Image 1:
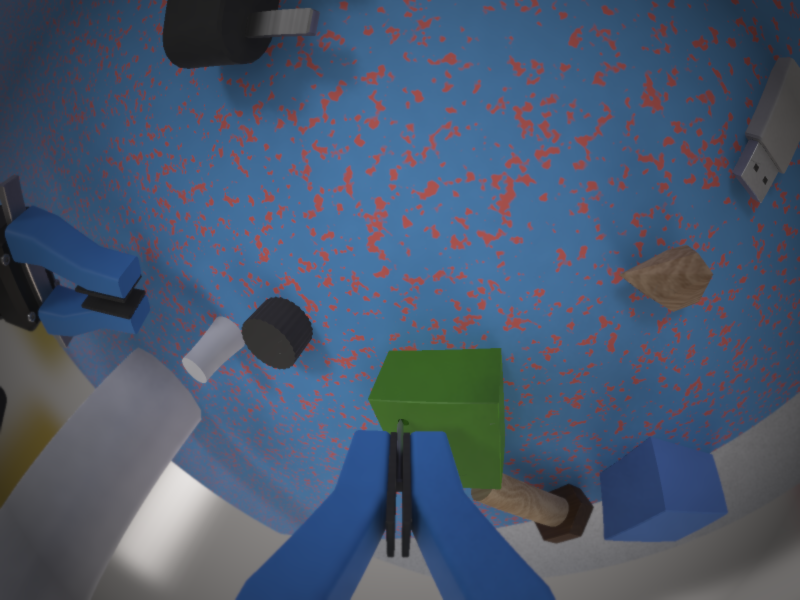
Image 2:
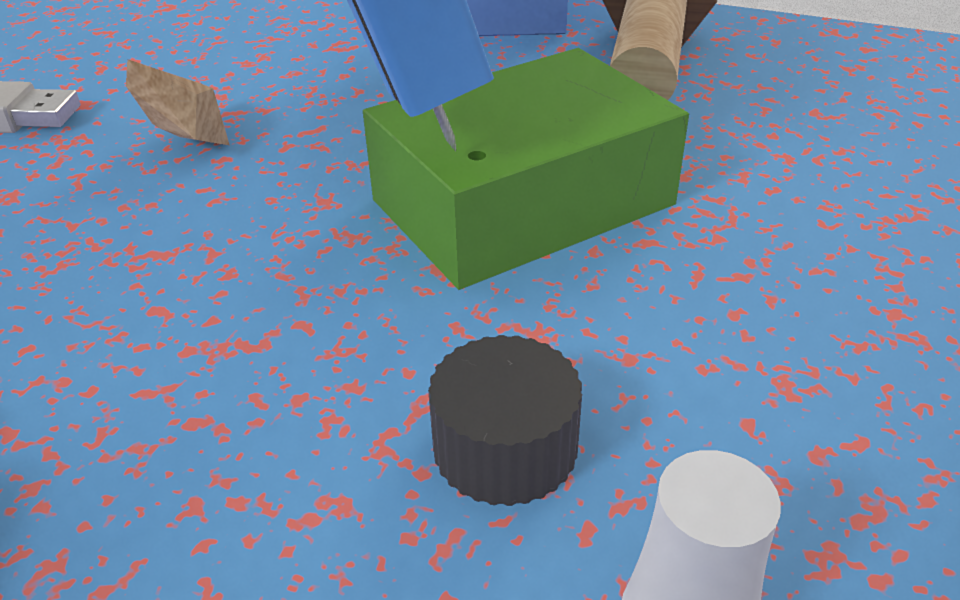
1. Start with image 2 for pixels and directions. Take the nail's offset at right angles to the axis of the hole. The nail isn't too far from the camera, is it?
No, it isn't.
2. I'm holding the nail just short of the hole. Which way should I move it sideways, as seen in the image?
Right.
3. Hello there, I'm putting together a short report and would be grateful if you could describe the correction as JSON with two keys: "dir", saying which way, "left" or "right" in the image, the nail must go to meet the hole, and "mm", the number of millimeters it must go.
{"dir": "right", "mm": 4}
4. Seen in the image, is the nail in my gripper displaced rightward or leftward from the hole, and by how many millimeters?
Leftward, 4 mm
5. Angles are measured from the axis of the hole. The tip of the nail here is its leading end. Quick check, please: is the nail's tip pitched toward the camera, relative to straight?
Yes
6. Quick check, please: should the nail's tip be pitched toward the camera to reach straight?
No
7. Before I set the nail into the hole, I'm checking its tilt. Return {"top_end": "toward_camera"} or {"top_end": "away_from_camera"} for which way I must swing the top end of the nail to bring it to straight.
{"top_end": "toward_camera"}
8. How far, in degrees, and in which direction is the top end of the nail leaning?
19° to the left
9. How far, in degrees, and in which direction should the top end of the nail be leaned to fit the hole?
19° to the right
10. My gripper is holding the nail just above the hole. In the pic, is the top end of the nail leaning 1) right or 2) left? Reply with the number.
2
